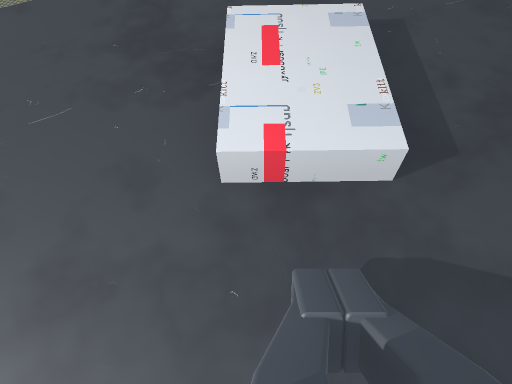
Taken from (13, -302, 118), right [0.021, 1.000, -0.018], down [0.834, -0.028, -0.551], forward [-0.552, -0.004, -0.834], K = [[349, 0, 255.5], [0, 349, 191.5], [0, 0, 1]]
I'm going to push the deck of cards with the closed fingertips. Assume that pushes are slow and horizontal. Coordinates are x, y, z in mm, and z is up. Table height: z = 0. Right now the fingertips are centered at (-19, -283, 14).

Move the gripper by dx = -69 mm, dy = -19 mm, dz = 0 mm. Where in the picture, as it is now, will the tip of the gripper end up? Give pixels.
(256, 125)

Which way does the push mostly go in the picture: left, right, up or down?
up

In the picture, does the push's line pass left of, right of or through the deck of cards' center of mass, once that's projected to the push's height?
Left of it

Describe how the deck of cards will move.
It slides, and turns clockwise by about 10° (seen from above).
